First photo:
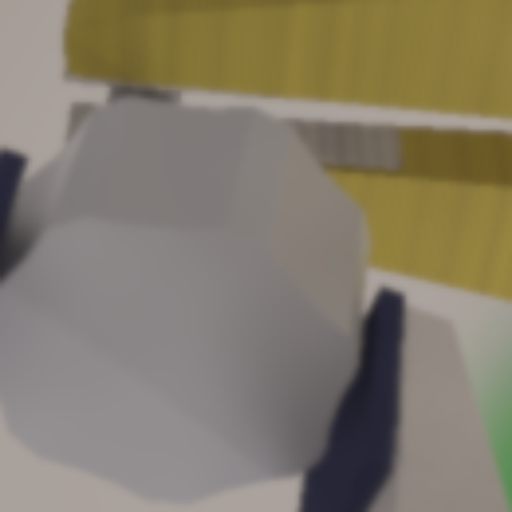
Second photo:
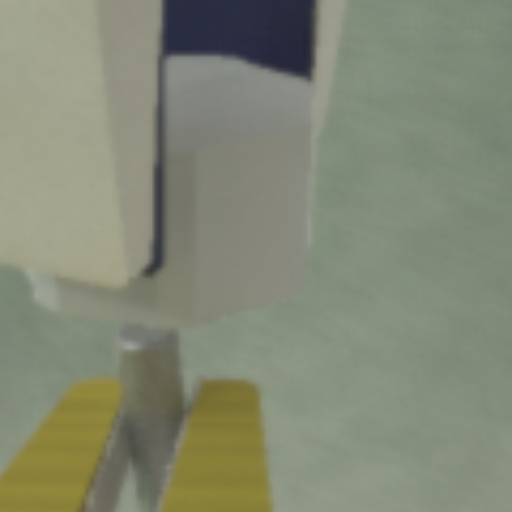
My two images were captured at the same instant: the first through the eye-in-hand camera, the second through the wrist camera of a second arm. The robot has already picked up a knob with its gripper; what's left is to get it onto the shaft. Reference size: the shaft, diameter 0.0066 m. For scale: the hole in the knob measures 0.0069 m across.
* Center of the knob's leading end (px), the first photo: x=196, y=240
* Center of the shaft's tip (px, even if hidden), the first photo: x=124, y=185
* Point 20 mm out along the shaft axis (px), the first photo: x=87, y=345
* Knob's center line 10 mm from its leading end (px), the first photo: x=176, y=318
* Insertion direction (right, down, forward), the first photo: [-0.02, -0.70, 0.71]
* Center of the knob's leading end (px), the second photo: x=165, y=261
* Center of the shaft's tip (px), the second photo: x=145, y=329
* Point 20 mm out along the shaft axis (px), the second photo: x=125, y=148
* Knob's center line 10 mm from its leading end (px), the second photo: x=164, y=160
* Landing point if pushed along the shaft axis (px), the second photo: x=176, y=368
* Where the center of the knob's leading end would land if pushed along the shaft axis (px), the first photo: x=211, y=152
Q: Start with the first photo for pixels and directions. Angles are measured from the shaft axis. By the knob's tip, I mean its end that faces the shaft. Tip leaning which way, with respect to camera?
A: Away from the camera.
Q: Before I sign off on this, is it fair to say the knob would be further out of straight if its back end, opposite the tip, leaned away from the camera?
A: No
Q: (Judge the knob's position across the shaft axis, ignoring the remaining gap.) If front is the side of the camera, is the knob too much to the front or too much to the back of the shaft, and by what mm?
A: Too much to the front, 5.7 mm.
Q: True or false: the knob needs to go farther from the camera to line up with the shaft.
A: True
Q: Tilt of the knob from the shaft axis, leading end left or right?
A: Right
